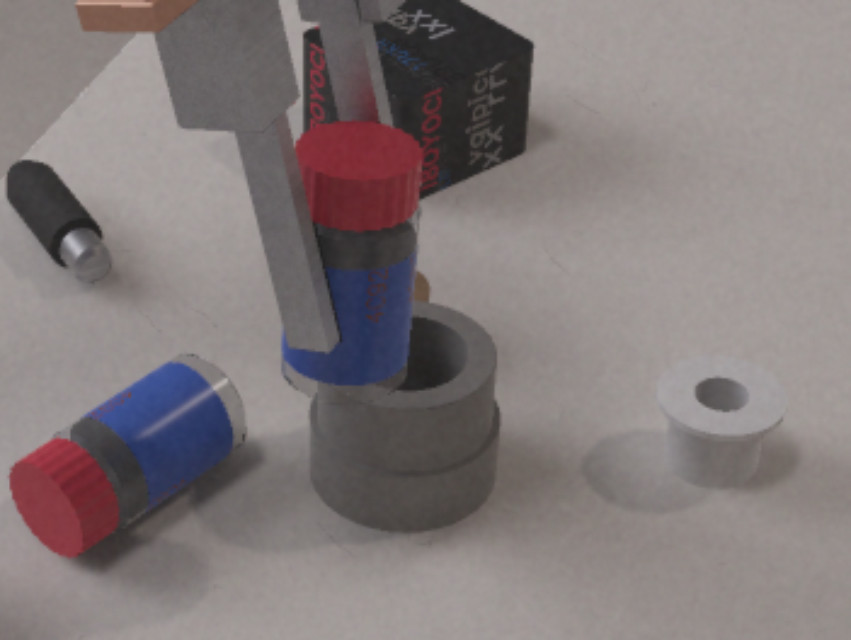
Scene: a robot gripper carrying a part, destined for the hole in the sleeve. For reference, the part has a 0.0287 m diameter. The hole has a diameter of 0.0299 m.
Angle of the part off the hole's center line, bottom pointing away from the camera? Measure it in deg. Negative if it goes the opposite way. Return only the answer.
-5
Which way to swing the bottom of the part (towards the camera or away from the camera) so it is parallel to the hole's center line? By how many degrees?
5° away
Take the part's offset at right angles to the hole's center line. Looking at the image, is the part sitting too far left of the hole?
Yes
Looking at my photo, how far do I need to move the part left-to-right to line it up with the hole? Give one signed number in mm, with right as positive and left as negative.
+15 mm
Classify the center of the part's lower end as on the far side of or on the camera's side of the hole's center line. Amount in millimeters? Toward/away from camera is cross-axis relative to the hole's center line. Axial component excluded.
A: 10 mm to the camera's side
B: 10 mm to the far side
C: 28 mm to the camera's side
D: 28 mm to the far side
C
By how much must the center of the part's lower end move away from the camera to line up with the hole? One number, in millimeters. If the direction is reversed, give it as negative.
28
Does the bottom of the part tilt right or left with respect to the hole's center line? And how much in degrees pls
3° left
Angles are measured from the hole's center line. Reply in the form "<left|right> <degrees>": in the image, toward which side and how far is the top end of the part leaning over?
right 3
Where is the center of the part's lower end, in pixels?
x=342, y=375
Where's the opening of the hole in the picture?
x=406, y=352
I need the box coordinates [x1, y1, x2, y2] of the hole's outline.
[346, 316, 468, 390]
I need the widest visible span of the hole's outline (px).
122
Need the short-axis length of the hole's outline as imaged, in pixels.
75
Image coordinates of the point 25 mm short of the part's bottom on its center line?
x=349, y=281
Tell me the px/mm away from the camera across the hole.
2.5
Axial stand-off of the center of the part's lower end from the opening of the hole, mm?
15 mm
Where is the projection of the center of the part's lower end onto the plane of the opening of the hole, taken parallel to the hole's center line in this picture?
x=342, y=424
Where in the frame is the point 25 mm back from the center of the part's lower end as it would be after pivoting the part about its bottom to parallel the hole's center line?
x=344, y=286
